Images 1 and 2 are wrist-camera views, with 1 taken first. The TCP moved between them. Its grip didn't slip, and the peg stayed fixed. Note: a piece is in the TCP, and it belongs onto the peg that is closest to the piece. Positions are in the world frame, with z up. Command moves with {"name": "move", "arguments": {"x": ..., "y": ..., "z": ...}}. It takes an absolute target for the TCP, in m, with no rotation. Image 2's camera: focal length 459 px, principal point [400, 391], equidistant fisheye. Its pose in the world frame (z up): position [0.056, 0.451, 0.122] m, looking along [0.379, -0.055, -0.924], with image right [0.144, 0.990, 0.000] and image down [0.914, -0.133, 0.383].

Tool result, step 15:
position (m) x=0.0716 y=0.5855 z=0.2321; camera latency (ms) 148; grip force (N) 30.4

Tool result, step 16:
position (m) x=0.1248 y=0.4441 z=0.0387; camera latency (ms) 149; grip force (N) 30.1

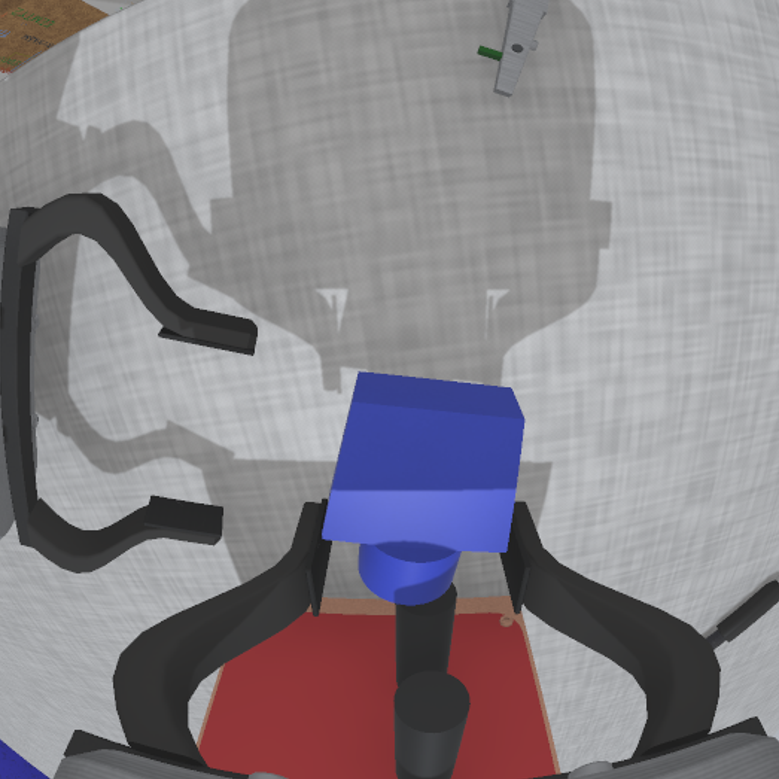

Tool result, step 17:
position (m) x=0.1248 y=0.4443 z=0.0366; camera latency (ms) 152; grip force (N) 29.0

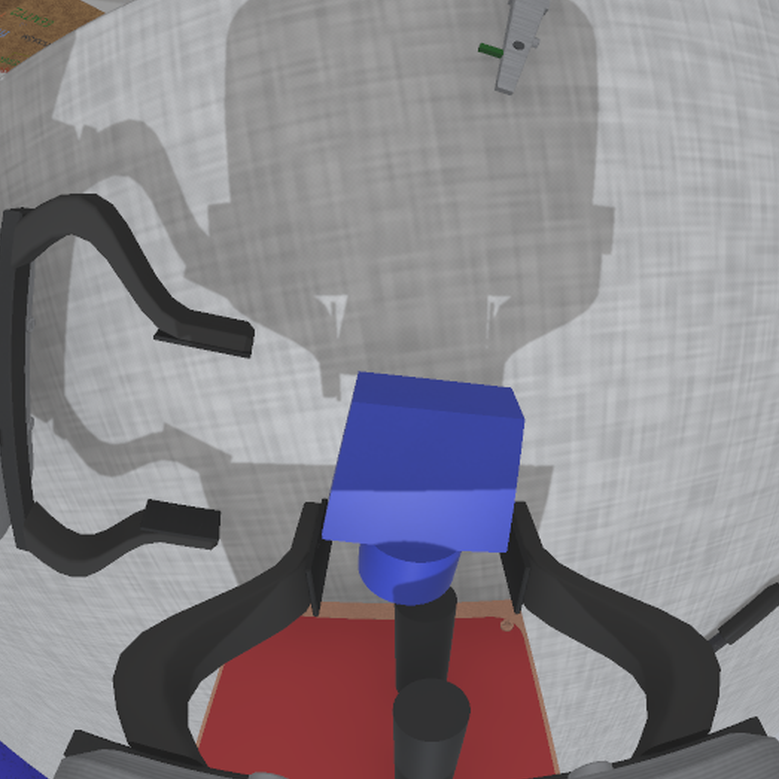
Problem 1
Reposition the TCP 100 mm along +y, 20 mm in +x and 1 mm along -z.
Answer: {"name": "move", "arguments": {"x": 0.1448, "y": 0.5443, "z": 0.0356}}
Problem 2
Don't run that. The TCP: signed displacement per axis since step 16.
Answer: x=0.0000 y=0.0002 z=-0.0021
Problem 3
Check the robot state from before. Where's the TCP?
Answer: x=0.1248 y=0.4443 z=0.0366
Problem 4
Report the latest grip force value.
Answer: 29.0 N
